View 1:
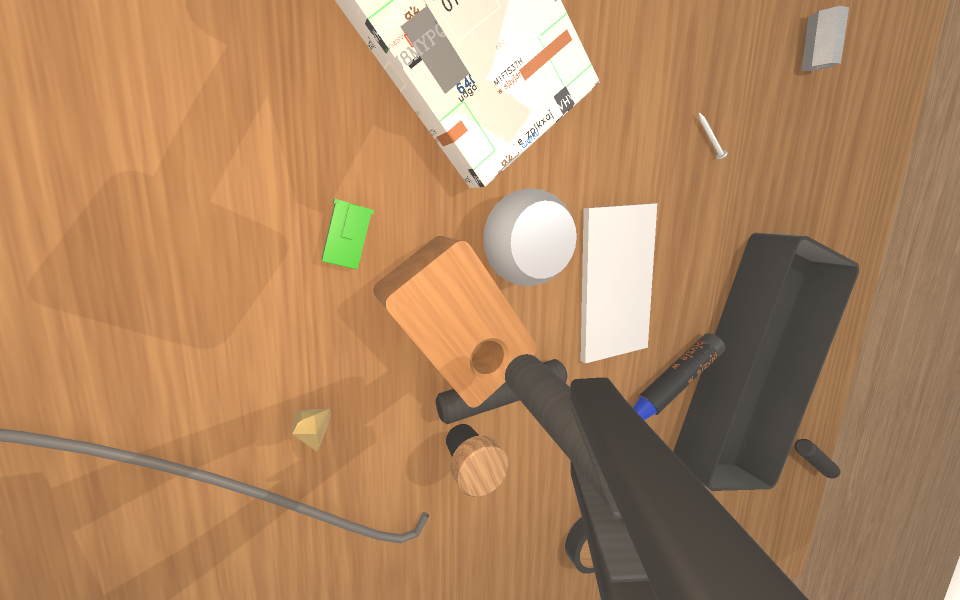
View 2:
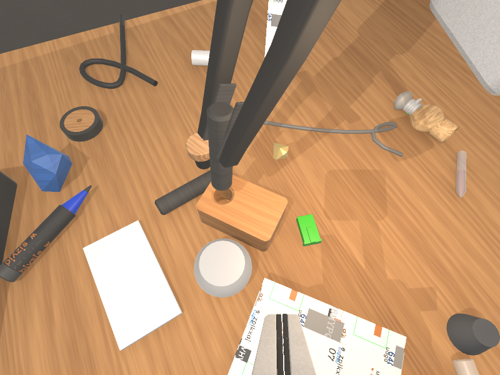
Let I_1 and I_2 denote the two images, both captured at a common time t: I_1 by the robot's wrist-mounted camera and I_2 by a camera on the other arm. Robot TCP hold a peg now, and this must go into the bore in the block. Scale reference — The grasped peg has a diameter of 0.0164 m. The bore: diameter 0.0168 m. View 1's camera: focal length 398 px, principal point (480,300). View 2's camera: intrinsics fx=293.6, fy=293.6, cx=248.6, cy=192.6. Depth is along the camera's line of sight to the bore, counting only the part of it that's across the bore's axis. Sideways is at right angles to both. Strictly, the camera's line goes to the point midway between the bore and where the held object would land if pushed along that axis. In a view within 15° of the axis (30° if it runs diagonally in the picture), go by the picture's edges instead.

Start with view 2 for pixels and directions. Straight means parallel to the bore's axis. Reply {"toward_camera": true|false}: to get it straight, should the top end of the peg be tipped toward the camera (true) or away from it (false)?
{"toward_camera": true}

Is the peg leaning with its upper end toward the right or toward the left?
Its upper end is leaning toward the right.

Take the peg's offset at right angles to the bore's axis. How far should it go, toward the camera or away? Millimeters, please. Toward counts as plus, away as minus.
-4.9 mm

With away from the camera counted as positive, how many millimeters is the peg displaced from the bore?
-4.9 mm

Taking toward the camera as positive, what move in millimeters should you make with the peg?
-4.9 mm
